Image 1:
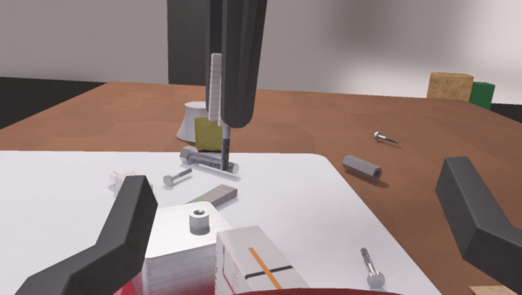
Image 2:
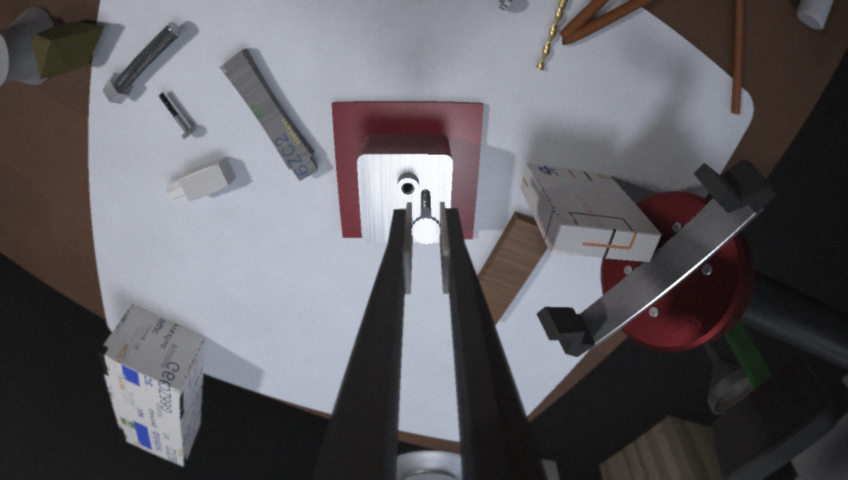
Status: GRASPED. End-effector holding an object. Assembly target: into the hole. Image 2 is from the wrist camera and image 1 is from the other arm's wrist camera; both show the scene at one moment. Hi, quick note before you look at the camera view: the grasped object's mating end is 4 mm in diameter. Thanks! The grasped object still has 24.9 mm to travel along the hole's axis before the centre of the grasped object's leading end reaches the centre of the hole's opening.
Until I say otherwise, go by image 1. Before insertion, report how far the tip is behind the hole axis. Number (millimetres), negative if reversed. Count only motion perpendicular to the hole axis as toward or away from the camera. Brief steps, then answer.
Image 1: tip at (224, 169), hole at (199, 212)
Image 2: tip at (425, 193), hole at (407, 188)
Let g be the gap along the axis, d the offset away from image 1's camera, and s the offset to the right in image 1
s ≈ 12.1 mm
In image 1 it looks 20.3 mm out along the axis: 0.89 g + 0.46 d - 0.01 s = 20.3
In image 2 it looks 7.0 mm across the axis (right is positive): -0.95 d + 0.31 s = 7.0
Solving: g = 24.7 mm, d = -3.4 mm
Answer: -3.4

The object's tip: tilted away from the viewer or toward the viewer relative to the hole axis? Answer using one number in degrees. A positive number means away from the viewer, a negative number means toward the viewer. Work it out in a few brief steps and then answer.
If it were straight, the object would be seen about 69° from end-on
It's seen about 69° from end-on
Its back end leans 69 - 69 = 0°
Answer: 0

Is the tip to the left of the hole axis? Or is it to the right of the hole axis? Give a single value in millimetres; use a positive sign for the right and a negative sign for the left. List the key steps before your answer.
Tip at (224, 169), hole at (199, 212)
Gap along the axis ≈ 24.9 mm
Pushed straight in, it lands at (222, 215)
Its miss has a component of 23.8 px to the right
Scale that way ≈ 1.97 px/mm
Offset = 23.8 / 1.97 = 12.1 mm
Answer: 12.1
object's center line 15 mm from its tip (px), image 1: (226, 140)
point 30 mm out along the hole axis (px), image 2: (405, 221)
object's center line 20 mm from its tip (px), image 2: (425, 216)
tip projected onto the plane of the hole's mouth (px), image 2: (425, 168)

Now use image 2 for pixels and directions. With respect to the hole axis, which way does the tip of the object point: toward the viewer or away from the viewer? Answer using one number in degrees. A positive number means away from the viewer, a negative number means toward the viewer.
2

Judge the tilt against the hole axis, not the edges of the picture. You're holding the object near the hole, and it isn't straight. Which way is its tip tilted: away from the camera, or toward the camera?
away

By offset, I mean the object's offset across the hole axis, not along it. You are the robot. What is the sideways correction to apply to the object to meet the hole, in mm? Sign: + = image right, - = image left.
-7.5 mm

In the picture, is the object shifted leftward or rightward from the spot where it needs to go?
It's shifted rightward.
